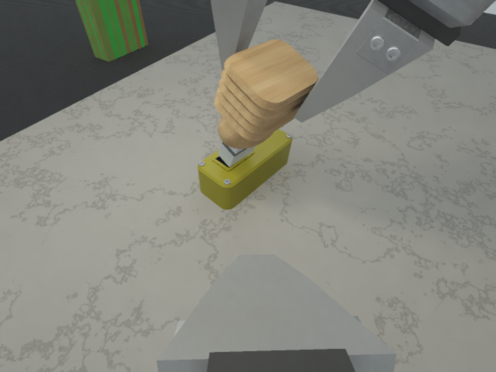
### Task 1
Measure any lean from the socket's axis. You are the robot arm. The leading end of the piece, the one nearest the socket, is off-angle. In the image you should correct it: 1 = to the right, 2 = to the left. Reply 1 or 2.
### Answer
1
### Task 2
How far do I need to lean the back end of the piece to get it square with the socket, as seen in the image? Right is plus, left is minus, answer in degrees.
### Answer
-14°
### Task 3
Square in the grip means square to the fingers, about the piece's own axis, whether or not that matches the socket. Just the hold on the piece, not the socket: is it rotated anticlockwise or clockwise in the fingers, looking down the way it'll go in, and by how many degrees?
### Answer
Clockwise, 18°
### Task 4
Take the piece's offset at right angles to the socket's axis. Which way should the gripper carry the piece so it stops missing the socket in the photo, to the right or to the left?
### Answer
It should carry it to the left.
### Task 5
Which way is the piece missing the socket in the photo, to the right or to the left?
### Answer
It's missing it to the right.
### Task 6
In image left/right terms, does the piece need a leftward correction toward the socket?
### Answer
Yes
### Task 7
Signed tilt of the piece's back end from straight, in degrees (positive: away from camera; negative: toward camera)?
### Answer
-15°
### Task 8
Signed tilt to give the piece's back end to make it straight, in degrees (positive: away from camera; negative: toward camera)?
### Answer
+15°
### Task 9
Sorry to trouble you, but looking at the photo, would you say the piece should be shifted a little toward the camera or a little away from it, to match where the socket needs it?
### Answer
away
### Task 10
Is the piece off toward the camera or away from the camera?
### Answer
toward the camera
